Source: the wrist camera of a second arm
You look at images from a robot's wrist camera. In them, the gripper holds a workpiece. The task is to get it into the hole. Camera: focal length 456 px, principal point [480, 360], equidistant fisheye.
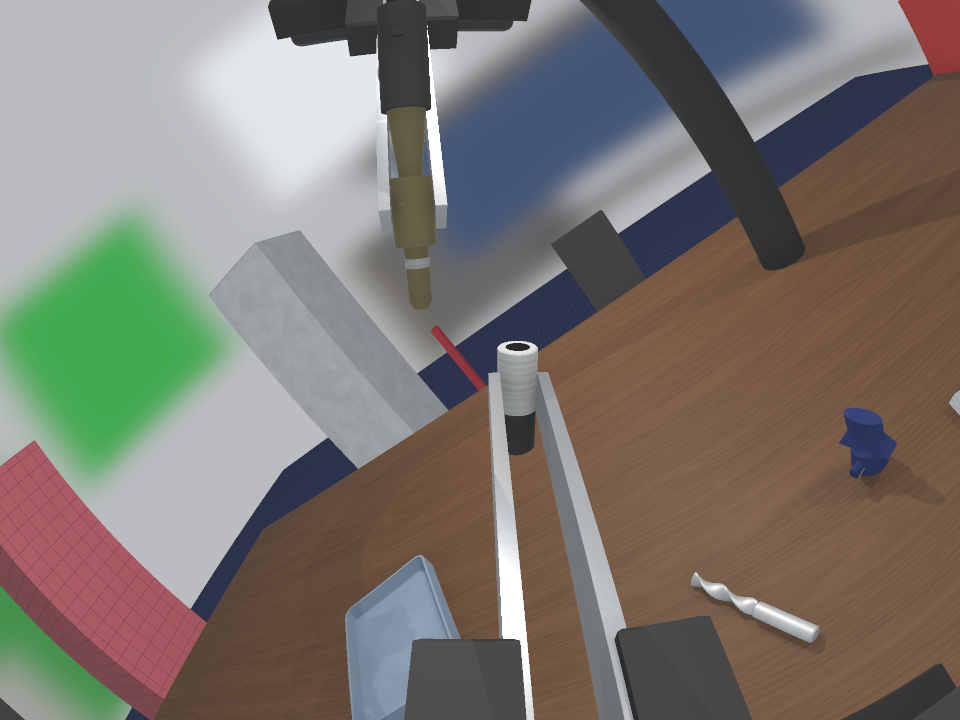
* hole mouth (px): [517, 346]
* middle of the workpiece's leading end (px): [421, 307]
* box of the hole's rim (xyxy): [505, 342, 530, 351]
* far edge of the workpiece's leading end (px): [422, 305]
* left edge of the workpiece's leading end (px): [413, 307]
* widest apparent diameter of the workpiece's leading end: 16 px
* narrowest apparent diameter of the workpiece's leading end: 4 px
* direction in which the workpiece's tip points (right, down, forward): [0.05, 0.93, 0.36]
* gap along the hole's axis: 11 mm
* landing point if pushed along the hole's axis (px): [423, 344]
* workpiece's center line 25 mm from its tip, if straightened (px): [417, 214]
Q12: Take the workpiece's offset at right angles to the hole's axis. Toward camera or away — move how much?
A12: 4 mm toward the camera.
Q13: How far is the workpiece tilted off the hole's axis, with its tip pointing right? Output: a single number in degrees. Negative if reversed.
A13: 2
